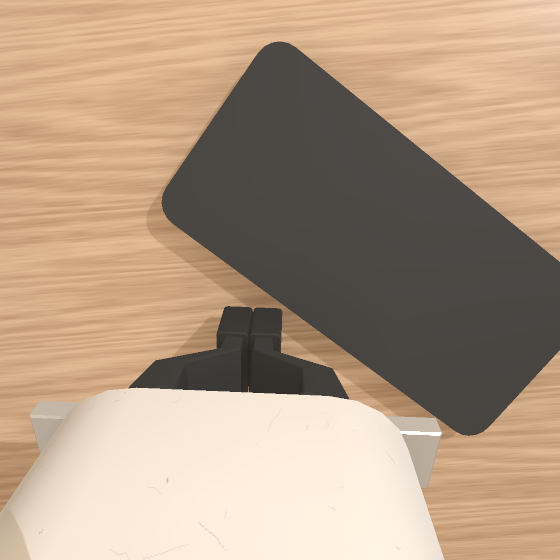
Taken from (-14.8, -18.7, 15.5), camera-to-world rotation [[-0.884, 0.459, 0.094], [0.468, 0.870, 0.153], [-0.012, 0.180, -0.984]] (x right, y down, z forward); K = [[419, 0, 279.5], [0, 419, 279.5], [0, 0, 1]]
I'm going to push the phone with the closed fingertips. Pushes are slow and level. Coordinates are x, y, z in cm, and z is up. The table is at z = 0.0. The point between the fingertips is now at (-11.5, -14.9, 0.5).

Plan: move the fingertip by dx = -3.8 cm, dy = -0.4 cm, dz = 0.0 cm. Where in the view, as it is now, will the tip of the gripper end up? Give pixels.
(338, 281)

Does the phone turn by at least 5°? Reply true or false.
false

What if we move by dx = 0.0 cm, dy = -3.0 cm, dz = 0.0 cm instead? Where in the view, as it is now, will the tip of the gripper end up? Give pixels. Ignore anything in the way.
(213, 265)

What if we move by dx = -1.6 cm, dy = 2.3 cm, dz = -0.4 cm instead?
(318, 364)
